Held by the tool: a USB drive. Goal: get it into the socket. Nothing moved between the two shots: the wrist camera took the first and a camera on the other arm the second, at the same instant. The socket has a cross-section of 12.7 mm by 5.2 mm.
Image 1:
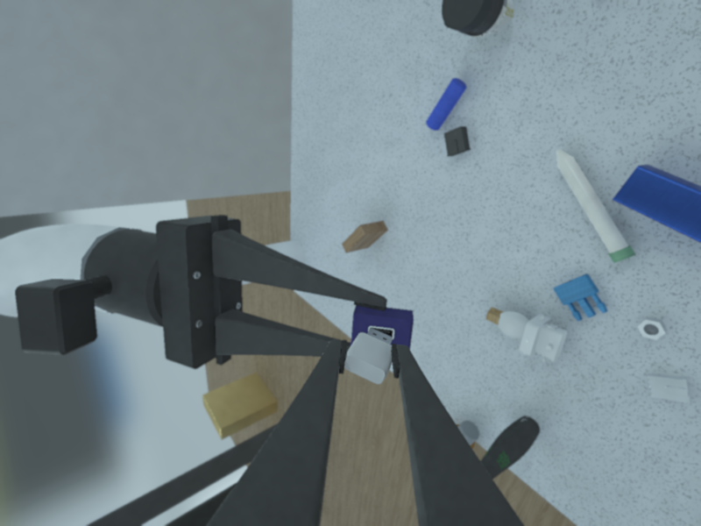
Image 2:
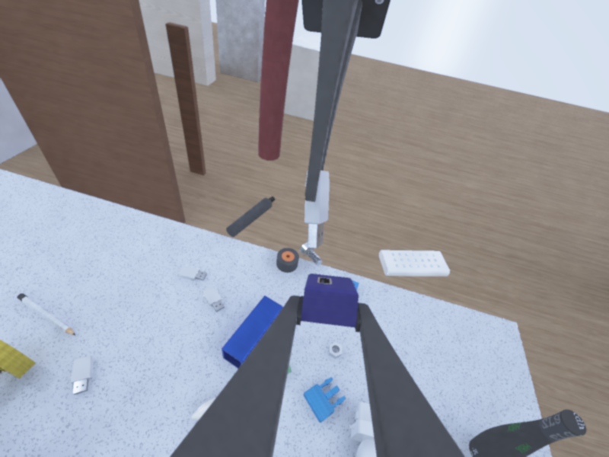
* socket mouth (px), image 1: (381, 333)
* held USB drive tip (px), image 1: (380, 336)
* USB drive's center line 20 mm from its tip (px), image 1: (372, 352)
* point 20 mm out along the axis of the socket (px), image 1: (378, 350)
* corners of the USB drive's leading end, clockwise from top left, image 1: (370, 327), (393, 337), (389, 345), (367, 335)
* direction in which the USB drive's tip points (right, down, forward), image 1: [0.25, -0.16, 0.95]
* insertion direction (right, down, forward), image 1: [0.14, -0.24, 0.96]
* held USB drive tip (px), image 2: (315, 245)
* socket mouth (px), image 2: (324, 280)
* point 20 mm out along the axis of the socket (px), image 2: (328, 240)
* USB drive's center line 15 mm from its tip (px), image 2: (316, 215)
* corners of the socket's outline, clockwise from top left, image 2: (319, 277), (329, 278), (330, 283), (319, 282)
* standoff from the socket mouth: 16.9 mm
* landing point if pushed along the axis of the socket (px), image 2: (312, 279)
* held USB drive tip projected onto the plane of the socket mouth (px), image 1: (381, 322)
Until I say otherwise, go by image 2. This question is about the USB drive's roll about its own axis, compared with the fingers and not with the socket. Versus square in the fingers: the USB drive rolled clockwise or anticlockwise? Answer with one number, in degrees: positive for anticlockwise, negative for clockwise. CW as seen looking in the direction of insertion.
-16
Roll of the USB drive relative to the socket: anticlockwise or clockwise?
clockwise
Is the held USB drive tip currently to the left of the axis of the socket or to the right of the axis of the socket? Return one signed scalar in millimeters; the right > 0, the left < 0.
-6.2
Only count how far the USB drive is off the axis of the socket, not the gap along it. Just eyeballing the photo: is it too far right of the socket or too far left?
It's too far left.
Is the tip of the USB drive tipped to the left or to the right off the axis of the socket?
right
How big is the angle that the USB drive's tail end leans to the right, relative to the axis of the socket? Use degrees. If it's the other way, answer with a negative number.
-4
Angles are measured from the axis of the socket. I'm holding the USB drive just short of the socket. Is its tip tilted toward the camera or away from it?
Away from the camera.
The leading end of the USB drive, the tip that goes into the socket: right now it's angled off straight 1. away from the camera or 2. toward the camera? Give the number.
1
